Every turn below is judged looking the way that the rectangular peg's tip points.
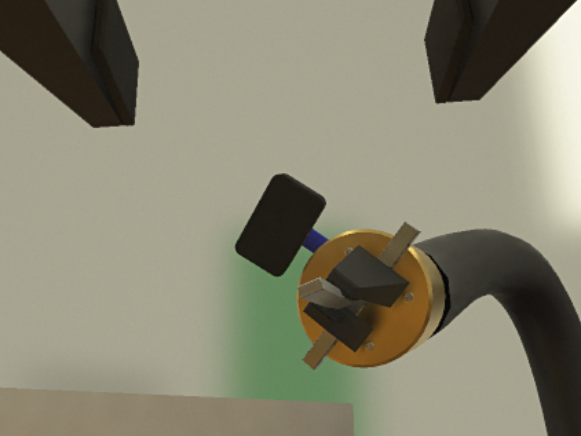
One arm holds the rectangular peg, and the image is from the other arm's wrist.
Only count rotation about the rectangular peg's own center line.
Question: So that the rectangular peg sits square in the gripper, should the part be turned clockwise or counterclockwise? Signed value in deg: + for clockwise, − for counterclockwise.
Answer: 30.3
